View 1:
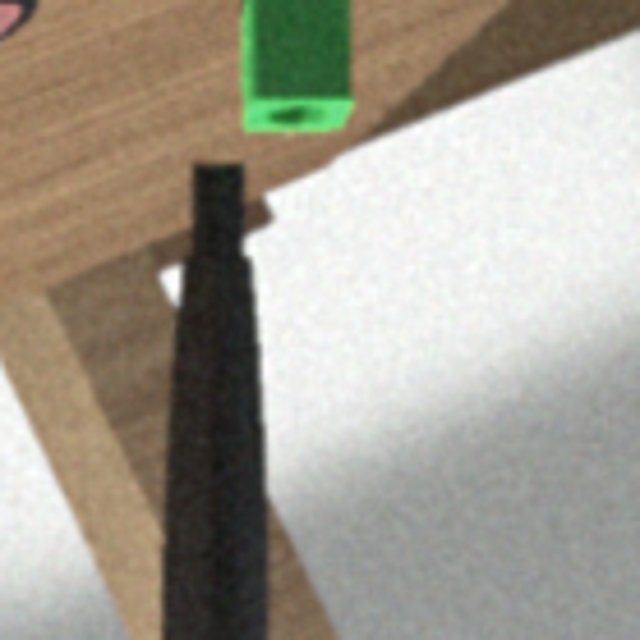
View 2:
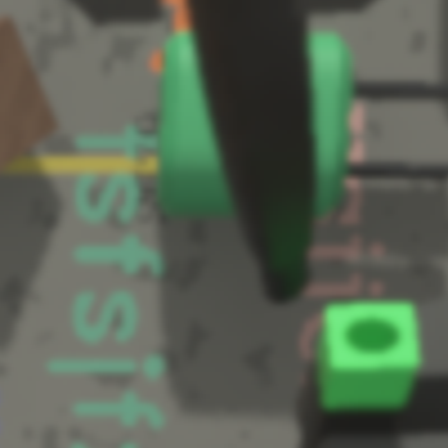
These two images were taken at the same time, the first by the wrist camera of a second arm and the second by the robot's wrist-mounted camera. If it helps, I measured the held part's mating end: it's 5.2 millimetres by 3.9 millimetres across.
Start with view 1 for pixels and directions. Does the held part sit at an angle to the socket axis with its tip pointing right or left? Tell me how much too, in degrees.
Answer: Right, 1°
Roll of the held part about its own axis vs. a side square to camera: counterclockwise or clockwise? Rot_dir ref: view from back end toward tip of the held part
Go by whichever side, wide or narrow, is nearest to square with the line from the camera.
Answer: Counterclockwise
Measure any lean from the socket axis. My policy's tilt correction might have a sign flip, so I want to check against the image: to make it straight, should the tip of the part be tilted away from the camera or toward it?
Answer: The tip should be tilted away from the camera.
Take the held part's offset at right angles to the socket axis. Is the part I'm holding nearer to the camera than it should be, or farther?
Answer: It's farther than it should be.
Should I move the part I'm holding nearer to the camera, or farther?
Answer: I should move it nearer.
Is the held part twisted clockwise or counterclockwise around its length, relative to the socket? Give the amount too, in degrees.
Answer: Counterclockwise, 28°
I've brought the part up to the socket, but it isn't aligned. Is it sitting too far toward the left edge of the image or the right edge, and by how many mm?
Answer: The left edge, 6 mm
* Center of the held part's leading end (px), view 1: [218, 162]
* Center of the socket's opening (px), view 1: [296, 115]
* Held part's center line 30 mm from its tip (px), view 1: [216, 557]
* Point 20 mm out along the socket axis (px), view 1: [301, 398]
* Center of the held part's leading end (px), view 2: [287, 286]
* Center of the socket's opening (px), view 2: [372, 335]
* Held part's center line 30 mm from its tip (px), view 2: [258, 93]
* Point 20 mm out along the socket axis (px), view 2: [403, 217]
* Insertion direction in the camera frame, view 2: [0.07, 0.41, 0.91]
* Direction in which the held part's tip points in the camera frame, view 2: [0.24, 0.41, 0.88]
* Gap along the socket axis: 1 mm
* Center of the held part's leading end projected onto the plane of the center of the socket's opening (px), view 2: [285, 294]
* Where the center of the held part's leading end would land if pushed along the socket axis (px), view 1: [218, 143]
